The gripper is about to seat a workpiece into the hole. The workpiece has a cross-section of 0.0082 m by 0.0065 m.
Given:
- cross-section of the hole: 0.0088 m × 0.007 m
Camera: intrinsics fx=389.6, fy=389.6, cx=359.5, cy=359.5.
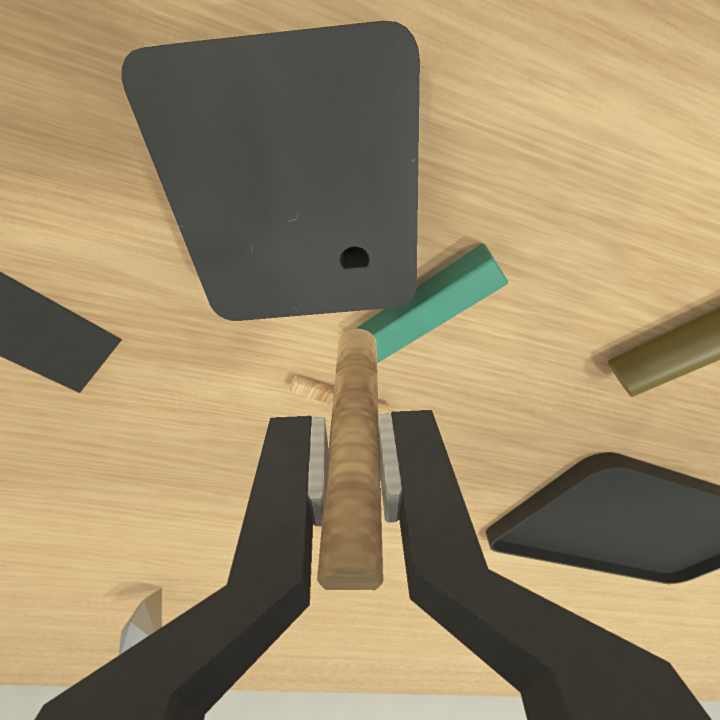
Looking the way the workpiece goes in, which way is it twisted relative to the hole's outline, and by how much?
Clockwise, 4°
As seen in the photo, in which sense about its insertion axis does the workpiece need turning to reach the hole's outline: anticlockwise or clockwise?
anticlockwise
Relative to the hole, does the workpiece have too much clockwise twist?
Yes.
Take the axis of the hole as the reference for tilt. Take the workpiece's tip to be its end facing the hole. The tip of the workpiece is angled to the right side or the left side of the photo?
It is angled to the right side.
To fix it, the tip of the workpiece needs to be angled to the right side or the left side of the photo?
It needs to be angled to the left side.
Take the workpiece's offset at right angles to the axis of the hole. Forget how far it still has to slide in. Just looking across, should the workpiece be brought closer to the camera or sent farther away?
farther away
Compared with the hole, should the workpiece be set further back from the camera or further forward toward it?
Further back
